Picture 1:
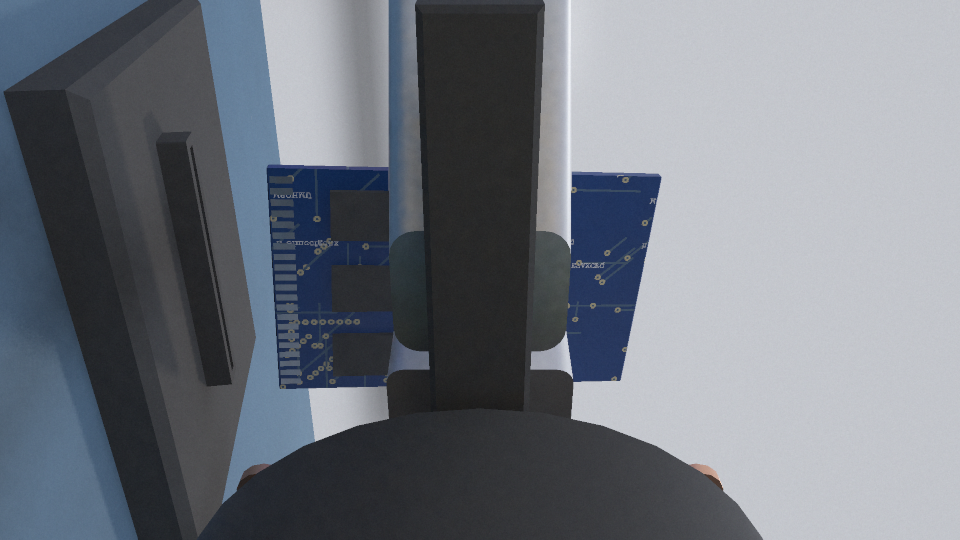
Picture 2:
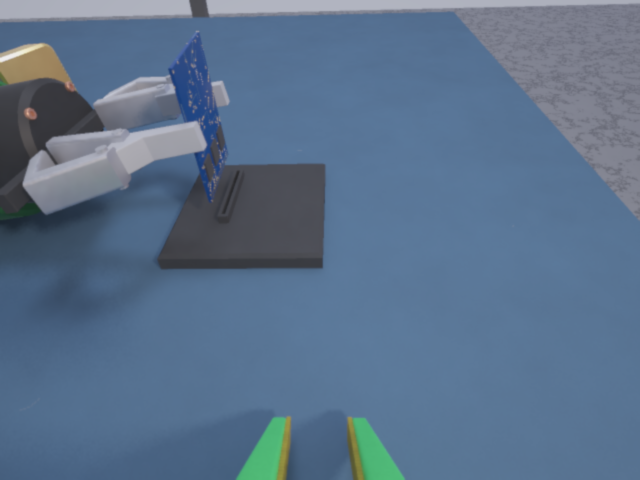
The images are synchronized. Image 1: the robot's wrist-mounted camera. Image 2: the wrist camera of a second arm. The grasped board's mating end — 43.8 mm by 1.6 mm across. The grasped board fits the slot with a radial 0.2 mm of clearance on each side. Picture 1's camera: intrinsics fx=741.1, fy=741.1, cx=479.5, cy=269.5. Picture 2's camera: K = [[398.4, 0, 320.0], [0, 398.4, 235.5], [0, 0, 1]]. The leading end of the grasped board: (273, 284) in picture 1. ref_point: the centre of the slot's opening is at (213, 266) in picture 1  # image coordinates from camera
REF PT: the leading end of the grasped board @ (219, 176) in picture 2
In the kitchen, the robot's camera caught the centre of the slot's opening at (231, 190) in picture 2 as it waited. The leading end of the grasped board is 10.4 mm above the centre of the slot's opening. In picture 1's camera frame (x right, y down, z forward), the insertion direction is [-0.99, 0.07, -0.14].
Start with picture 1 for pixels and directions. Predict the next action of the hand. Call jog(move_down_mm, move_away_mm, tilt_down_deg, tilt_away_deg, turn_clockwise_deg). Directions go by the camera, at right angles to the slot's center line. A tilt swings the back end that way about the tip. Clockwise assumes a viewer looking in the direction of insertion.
jog(-3.9, 2.8, -4, -2, 0)
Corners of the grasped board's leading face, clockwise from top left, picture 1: (267, 166), (279, 382), (279, 387), (266, 169)
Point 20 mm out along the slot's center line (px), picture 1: (328, 259)
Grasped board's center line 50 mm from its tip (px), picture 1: (551, 284)
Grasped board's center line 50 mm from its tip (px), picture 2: (195, 87)
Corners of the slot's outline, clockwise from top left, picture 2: (237, 170), (240, 170), (224, 214), (221, 214)
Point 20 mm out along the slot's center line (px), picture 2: (224, 159)
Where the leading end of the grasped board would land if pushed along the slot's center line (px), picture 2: (223, 192)
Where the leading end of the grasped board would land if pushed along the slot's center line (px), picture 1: (211, 289)

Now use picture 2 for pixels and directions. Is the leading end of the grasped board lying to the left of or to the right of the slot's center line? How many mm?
Left, 4.7 mm

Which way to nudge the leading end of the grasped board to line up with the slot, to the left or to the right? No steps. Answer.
Right
